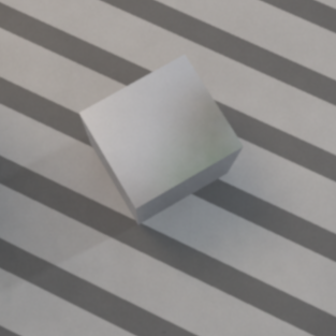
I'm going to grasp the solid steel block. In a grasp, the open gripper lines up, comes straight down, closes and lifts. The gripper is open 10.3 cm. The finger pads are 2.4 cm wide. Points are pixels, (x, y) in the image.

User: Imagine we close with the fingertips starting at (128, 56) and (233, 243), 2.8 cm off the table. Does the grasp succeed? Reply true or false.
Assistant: true
